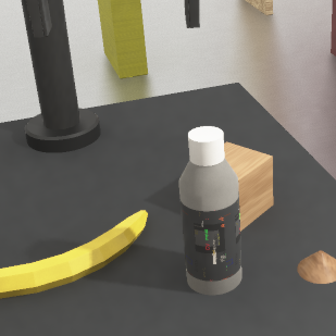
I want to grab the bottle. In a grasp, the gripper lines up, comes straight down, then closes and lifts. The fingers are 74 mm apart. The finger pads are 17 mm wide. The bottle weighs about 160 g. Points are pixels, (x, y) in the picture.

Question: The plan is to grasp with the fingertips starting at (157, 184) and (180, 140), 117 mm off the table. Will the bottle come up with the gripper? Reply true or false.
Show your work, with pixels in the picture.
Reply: Way in: clear.
Between the pads: nothing. They close 8 mm to the side of it.
Answer: false
